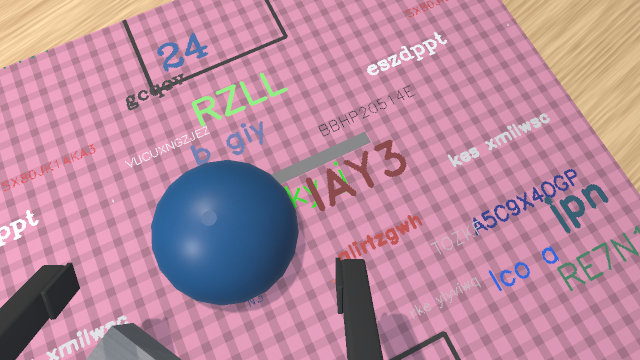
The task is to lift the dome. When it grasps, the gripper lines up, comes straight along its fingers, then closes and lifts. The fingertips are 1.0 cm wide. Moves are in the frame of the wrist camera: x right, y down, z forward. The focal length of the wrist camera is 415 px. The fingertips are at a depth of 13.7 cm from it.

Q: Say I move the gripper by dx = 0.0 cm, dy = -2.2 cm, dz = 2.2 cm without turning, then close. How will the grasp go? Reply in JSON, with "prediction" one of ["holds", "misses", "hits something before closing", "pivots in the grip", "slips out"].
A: {"prediction": "slips out"}

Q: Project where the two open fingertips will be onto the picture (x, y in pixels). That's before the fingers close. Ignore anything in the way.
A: (110, 203) and (333, 199)
